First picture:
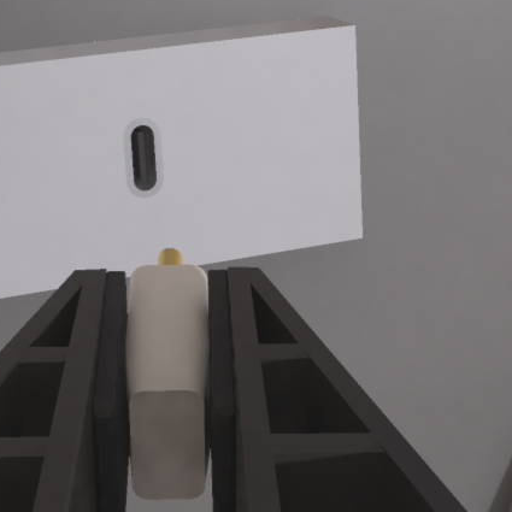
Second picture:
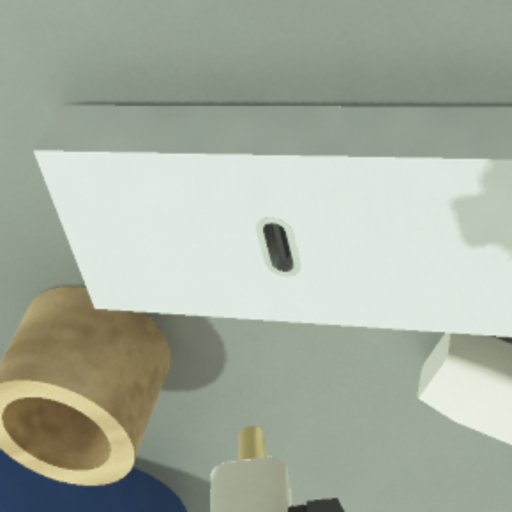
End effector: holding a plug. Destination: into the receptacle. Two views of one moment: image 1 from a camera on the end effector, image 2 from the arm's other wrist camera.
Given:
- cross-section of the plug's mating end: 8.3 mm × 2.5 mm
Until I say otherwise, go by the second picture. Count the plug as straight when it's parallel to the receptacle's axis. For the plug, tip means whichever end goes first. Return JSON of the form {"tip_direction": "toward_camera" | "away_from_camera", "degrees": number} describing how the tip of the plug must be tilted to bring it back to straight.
{"tip_direction": "toward_camera", "degrees": 17}
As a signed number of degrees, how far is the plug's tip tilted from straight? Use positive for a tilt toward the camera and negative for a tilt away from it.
-17°
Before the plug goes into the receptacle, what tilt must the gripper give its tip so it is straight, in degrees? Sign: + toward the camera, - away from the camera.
+17°
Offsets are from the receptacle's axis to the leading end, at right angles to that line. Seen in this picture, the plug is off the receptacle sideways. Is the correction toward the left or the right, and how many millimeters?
Toward the left, 4 mm
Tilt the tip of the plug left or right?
Right
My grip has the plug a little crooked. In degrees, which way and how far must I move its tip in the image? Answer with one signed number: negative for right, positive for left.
-12°
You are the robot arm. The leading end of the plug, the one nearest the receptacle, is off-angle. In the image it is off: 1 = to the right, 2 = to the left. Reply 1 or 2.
2
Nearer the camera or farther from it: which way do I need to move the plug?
Farther from it.
